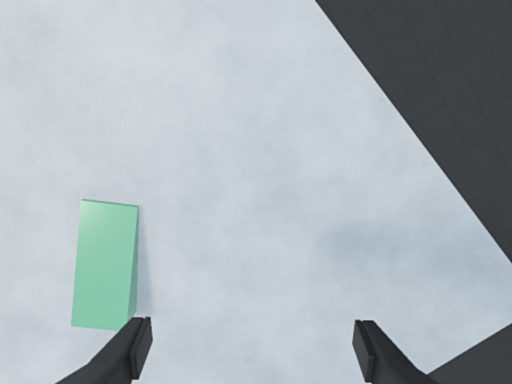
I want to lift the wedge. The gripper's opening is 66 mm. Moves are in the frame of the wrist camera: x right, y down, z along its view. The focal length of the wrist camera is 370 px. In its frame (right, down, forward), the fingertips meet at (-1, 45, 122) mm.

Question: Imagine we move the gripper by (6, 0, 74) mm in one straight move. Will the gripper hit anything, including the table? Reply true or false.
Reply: false

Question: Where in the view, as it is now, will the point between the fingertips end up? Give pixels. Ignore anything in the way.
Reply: (265, 277)

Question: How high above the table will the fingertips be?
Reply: 36 mm
